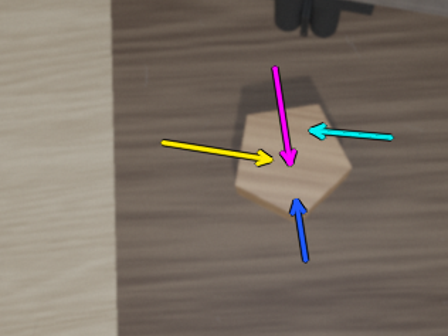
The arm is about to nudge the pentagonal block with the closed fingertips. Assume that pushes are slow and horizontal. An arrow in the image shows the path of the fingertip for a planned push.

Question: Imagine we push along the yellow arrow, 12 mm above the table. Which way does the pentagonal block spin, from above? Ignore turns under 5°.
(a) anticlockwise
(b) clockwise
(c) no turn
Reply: c
